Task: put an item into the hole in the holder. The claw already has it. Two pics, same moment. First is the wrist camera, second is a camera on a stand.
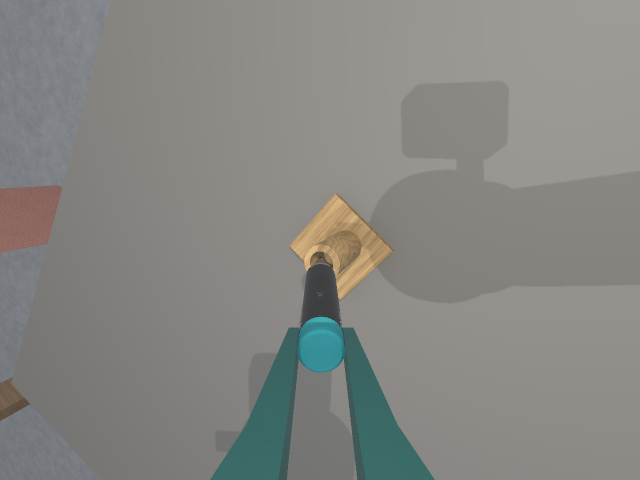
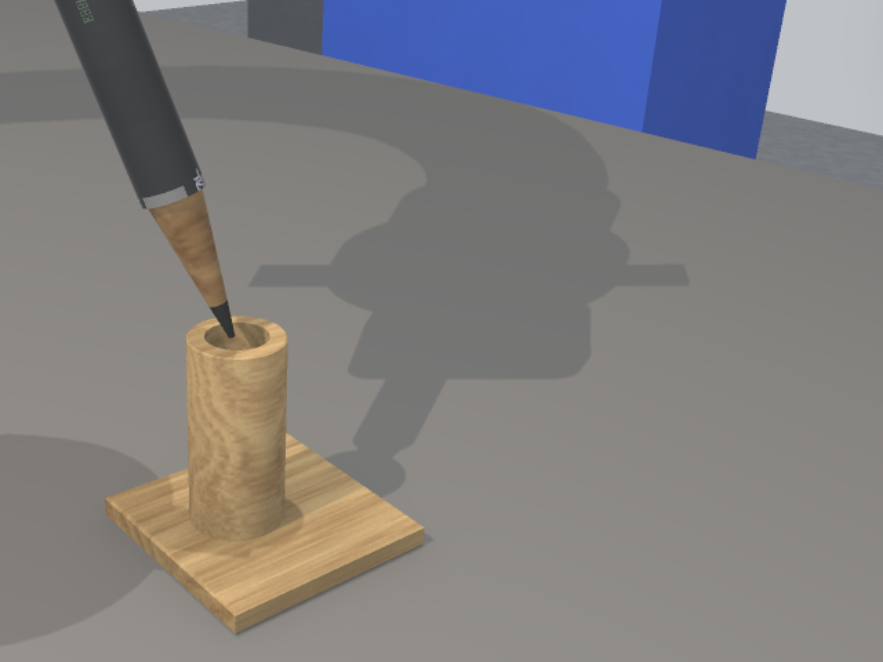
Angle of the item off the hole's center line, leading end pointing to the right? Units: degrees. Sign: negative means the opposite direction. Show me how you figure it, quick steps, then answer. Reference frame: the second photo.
Leading end at (232, 336)
50 mm back along its center line: (154, 147)
If it were straight, that would be at (231, 140)
The difference has a component of 78.6 px to the left
At about 4.42 px/mm, that's 78.6 / 4.42 = 17.8 mm
Its back end leans asin(17.8 / 50) = 21° that way, so its leading end points to the right
=> 21
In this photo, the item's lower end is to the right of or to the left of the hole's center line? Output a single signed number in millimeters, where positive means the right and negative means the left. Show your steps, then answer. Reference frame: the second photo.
Leading end at (232, 336), hole at (237, 336)
Gap along the axis ≈ 1.8 mm
Pushed straight in, it lands at (232, 343)
Its miss has a component of 5.2 px to the left
Scale that way ≈ 4.06 px/mm
Offset = 5.2 / 4.06 = 1.3 mm
=> -1.3
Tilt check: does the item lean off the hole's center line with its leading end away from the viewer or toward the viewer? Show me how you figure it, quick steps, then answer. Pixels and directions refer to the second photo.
If it were straight, the item would be seen about 65° from end-on
It's seen about 72° from end-on
Its back end leans 72 - 65 = 7° away from the viewer, so its leading end points toward the viewer
=> toward
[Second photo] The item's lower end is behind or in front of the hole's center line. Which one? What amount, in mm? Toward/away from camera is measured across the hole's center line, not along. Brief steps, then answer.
The second photo: leading end at (232, 336), hole at (237, 336)
The first photo: leading end at (320, 257), hole at (321, 263)
Let g be the gap along the axis, d the offset away from the second photo's camera, and s the offset to the right in the second photo
s ≈ -1.3 mm
In the second photo it looks -0.2 mm out along the axis: 0.9 g + 0.43 d = -0.2
In the first photo it looks -3.4 mm across the axis (down is positive): 0.91 d - 0.41 s = -3.4
Solving: g = 1.8 mm, d = -4.3 mm
=> in front, 4.3 mm
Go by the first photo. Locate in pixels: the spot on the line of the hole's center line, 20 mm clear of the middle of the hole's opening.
(309, 272)
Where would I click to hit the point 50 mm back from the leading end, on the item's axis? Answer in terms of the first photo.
(320, 284)
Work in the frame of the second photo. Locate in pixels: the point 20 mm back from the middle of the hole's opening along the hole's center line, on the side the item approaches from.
(237, 262)
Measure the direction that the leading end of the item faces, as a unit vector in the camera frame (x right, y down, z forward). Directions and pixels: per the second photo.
[0.30, 0.88, 0.36]
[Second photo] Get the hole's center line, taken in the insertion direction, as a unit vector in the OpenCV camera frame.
[-0.07, 0.91, 0.42]
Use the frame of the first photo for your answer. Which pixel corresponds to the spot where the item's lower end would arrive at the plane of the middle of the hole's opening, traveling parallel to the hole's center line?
(321, 257)
